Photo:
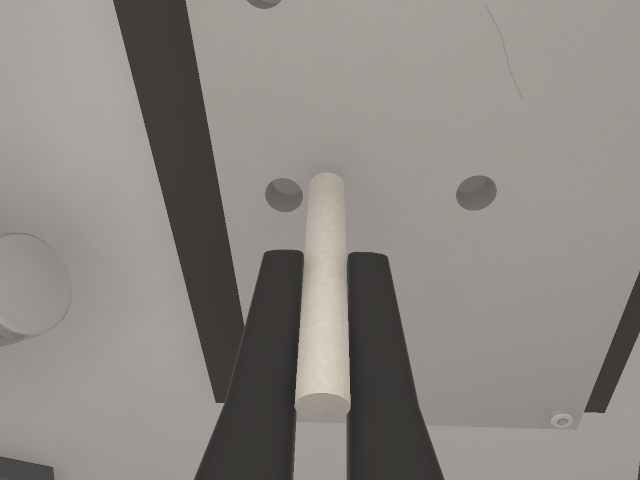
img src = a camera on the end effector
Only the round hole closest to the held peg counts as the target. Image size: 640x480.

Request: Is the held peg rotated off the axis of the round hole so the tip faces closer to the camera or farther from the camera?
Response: Closer
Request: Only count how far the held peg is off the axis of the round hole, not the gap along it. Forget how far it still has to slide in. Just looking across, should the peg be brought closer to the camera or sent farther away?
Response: farther away
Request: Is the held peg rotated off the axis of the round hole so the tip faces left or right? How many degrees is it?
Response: 5° left
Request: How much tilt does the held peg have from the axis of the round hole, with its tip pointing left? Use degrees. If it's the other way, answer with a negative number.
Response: 5
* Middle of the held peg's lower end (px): [326, 187]
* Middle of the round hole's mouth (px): [284, 195]
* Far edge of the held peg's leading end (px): [323, 200]
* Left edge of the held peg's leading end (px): [309, 184]
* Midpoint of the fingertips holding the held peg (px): [325, 260]
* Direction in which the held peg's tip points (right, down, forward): [0.02, -0.68, 0.73]
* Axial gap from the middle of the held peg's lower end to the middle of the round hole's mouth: 2.6 mm
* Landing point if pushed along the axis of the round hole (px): [327, 181]
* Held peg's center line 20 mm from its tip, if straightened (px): [319, 244]
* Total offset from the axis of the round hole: 9.3 mm
